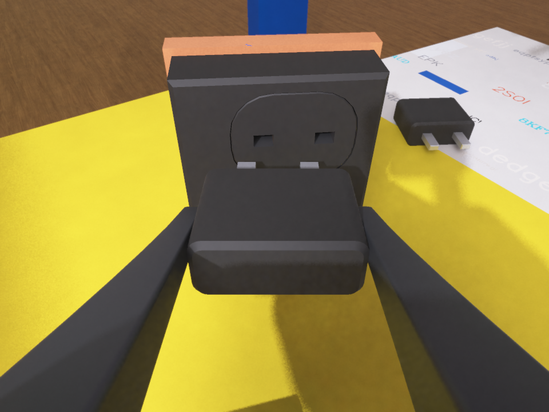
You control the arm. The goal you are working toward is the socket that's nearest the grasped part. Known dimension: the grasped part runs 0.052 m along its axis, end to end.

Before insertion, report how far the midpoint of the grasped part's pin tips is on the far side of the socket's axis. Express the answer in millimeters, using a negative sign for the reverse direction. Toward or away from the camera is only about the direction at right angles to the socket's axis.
5.5
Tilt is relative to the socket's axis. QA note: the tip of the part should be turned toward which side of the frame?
Left
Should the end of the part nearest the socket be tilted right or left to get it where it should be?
left
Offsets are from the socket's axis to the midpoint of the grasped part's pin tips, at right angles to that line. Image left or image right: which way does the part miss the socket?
Image left
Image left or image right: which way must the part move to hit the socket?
Image right
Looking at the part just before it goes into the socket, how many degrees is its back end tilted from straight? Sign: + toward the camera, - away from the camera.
+7°
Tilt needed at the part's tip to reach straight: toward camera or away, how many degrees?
Toward, 7°
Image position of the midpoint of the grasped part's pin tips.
(277, 165)
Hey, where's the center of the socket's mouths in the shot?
(294, 139)
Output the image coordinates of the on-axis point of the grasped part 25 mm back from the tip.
(277, 208)
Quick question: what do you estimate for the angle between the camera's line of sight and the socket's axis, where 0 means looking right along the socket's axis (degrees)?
35°
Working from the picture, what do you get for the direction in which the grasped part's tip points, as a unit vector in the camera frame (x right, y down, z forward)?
[0.00, -0.59, 0.81]
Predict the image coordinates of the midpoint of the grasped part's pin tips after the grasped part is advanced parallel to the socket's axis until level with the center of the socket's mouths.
(276, 156)
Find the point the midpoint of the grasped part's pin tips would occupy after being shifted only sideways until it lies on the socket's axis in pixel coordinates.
(296, 148)
